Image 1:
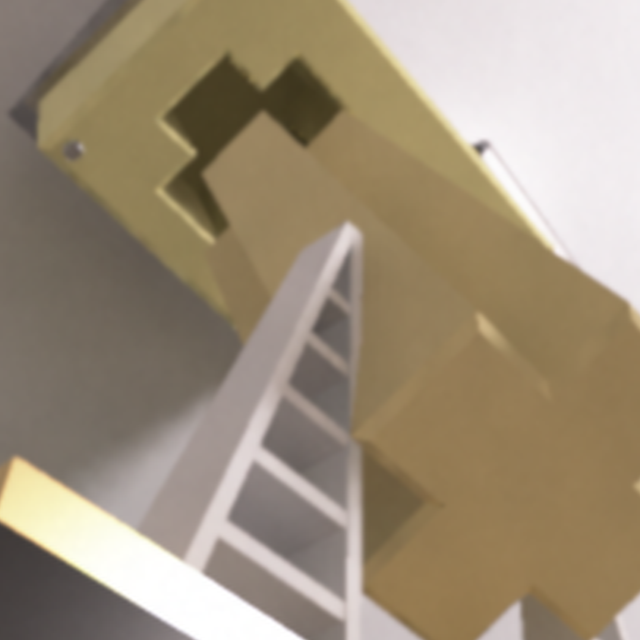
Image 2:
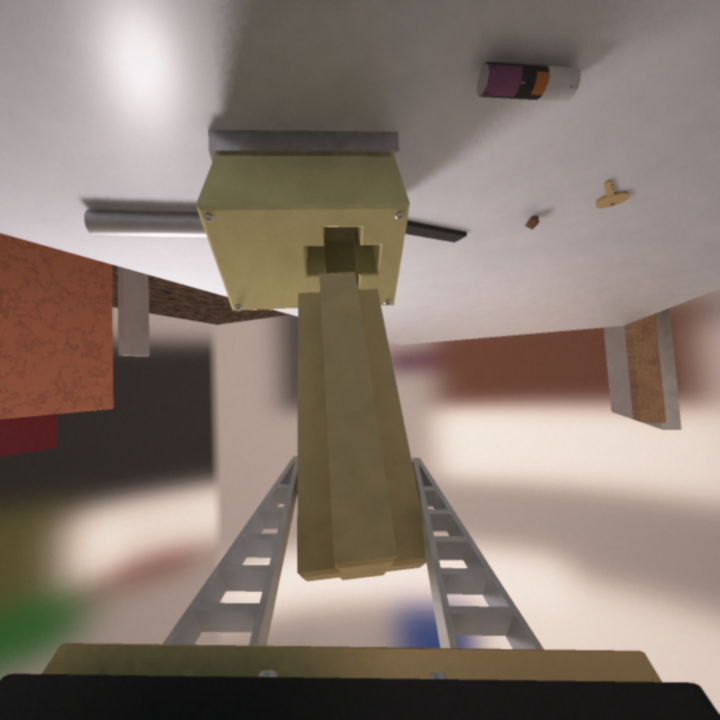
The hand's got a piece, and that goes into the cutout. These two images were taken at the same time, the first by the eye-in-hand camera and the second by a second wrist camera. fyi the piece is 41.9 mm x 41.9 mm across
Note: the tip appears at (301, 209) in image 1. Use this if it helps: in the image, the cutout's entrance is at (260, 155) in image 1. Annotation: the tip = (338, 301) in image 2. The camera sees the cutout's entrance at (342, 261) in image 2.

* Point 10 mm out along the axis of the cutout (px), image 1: (267, 164)
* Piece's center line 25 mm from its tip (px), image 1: (327, 240)
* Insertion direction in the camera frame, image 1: [-0.28, -0.36, 0.89]
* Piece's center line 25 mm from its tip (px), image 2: (341, 336)
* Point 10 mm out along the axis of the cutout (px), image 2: (343, 271)
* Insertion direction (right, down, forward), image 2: [-0.09, -0.79, 0.61]
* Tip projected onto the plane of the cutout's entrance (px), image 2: (335, 260)
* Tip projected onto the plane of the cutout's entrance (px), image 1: (270, 169)
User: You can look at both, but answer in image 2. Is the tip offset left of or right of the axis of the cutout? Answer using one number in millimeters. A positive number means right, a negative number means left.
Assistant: -4.2
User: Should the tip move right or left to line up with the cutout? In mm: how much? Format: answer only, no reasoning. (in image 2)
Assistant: 4.2 mm right
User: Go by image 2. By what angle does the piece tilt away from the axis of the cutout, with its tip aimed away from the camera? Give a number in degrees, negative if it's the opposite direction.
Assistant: -1
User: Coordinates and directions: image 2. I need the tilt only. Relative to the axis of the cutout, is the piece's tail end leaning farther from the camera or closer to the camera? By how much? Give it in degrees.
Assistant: 1 degree farther
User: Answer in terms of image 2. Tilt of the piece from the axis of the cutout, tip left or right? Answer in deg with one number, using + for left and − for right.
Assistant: 1
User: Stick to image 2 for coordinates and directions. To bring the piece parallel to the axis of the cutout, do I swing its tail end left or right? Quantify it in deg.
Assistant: 1 degree left
